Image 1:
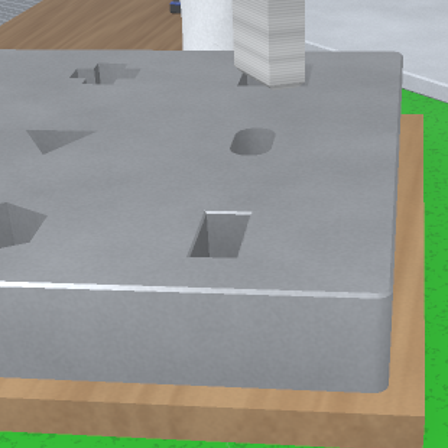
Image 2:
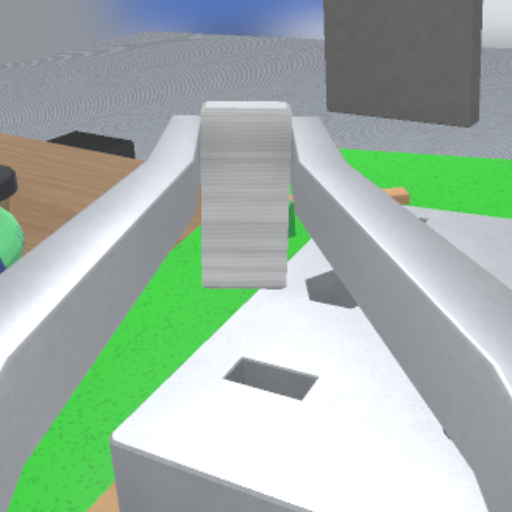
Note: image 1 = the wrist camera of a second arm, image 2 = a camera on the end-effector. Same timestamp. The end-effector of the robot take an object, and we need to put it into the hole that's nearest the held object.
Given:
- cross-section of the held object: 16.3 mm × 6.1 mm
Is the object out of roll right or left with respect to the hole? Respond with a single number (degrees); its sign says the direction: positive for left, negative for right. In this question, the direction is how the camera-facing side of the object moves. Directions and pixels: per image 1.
-28.6
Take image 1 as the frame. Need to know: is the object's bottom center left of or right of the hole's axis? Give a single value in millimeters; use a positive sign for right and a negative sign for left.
9.5
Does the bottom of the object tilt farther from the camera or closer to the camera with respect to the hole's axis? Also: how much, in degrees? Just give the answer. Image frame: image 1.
Closer, 4.8°
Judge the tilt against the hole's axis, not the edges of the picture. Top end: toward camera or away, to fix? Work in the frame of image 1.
toward
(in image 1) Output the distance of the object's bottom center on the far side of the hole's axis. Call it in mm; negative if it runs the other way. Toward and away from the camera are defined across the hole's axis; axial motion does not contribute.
-0.8
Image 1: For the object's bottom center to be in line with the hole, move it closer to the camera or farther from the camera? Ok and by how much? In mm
Farther, 0.8 mm
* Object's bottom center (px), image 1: [268, 79]
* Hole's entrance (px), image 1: [220, 233]
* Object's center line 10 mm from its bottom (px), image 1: [267, 16]
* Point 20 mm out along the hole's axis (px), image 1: [214, 126]
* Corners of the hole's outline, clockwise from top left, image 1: [206, 211], [250, 212], [236, 257], [189, 255]
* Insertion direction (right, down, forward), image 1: [0.03, 0.82, 0.58]
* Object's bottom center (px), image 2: [244, 283]
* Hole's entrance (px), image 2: [270, 377]
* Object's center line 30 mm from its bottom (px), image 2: [245, 139]
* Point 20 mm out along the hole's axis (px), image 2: [265, 296]
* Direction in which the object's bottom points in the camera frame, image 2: [0.00, 0.94, 0.34]
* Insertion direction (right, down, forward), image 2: [0.07, 0.95, 0.30]
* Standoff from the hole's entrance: 28.0 mm
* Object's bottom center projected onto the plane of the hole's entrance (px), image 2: [252, 403]
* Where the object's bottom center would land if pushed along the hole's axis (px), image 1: [272, 233]
